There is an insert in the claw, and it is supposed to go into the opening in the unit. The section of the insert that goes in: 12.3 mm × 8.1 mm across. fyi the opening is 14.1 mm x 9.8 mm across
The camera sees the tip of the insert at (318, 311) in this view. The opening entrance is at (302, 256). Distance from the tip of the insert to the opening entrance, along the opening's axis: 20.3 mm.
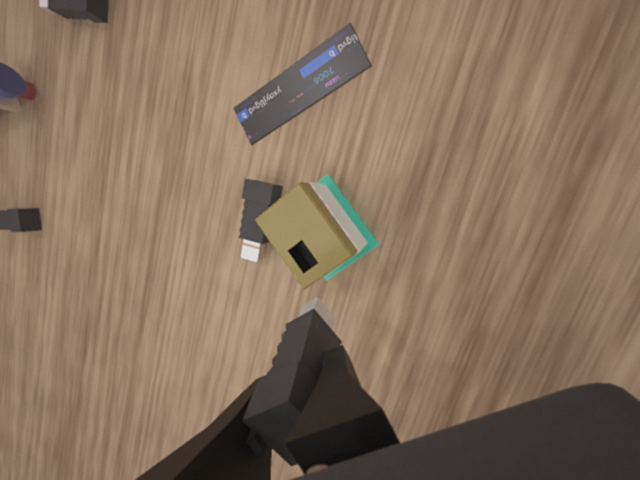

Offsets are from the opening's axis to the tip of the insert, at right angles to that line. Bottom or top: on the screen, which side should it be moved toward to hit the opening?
top

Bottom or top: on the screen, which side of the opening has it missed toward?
bottom

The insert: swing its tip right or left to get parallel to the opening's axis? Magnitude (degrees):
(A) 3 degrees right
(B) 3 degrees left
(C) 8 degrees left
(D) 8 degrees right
D

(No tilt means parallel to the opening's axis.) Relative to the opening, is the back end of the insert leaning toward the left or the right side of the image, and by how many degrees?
Toward the right side, 8 degrees

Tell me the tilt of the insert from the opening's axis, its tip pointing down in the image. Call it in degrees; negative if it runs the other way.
-15

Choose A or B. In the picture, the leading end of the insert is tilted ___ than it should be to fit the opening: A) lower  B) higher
B

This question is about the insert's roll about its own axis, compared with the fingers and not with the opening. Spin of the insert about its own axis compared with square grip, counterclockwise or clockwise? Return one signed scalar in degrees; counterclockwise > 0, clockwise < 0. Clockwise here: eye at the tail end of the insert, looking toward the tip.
11

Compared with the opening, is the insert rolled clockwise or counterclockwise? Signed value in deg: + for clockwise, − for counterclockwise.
3

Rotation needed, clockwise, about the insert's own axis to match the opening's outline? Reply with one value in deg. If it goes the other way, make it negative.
-3
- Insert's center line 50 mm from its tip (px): (292, 425)
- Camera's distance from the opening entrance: 14.6 cm
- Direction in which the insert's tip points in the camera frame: [0.14, -0.39, 0.91]
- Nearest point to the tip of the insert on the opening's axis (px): (286, 265)
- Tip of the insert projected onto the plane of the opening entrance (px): (330, 296)
